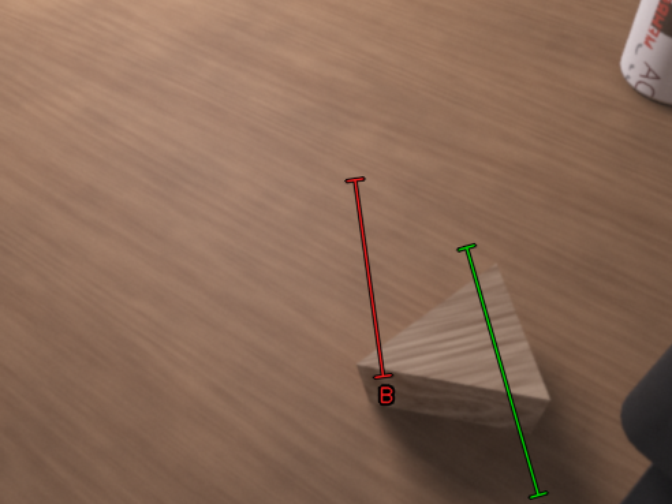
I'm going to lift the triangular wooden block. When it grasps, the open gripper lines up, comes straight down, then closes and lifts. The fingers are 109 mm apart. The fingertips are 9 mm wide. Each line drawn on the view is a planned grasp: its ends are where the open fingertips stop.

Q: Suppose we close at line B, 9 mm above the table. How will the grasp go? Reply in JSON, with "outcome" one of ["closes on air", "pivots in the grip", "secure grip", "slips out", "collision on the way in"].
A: {"outcome": "collision on the way in"}
